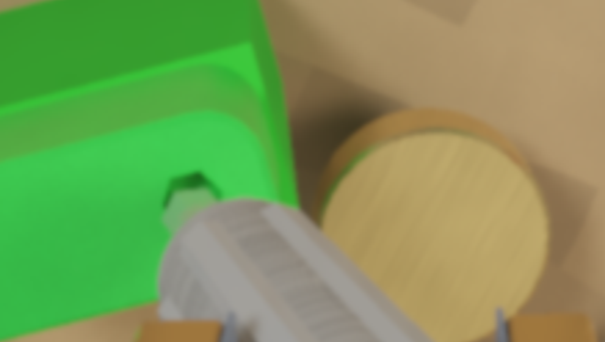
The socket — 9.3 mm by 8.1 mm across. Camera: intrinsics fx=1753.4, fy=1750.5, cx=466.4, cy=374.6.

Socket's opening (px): (192, 199)
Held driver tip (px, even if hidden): (191, 215)
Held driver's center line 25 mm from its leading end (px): (228, 262)
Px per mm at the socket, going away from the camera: 6.4
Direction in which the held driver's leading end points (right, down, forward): [-0.33, -0.33, 0.88]
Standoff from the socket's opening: 7.7 mm
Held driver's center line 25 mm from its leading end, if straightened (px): (188, 275)
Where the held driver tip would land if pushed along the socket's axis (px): (192, 199)
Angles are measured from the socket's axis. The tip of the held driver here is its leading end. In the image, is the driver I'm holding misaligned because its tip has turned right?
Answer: No
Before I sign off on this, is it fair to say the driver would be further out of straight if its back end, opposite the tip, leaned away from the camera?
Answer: No
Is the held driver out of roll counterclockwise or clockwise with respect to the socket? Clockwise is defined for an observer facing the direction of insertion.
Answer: Clockwise
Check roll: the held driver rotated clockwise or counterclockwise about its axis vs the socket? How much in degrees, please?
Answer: 13 degrees clockwise
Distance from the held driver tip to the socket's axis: 0.0 mm
